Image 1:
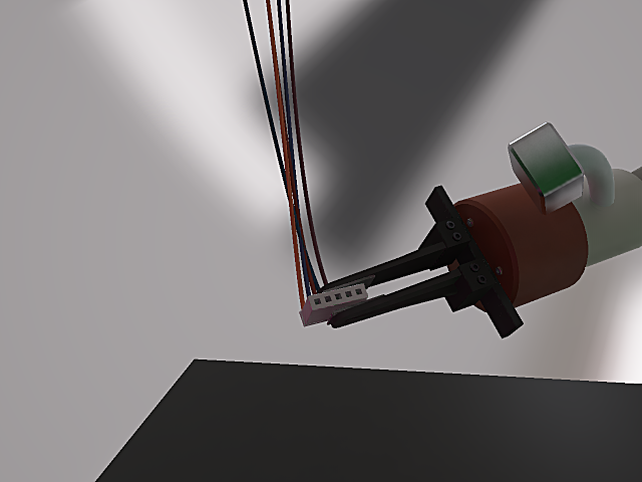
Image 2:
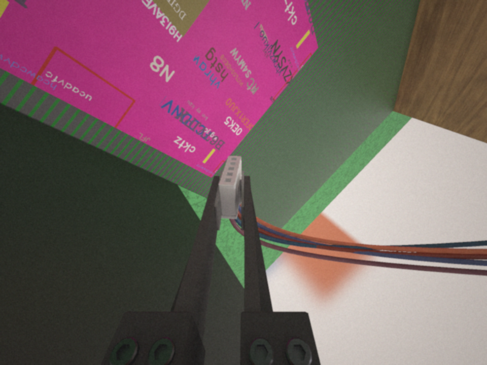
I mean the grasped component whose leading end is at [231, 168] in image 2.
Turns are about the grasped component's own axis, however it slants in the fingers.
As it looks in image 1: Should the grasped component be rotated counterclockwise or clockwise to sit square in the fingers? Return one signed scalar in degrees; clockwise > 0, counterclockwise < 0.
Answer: -5
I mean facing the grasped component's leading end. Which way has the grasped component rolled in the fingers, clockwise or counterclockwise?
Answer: Clockwise
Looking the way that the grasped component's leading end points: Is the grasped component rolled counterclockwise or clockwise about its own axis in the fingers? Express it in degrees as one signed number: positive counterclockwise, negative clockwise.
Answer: 5
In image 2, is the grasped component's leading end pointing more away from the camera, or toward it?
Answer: Toward
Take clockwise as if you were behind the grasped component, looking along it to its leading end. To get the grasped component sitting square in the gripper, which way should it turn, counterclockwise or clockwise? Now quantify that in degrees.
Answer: 5 degrees clockwise
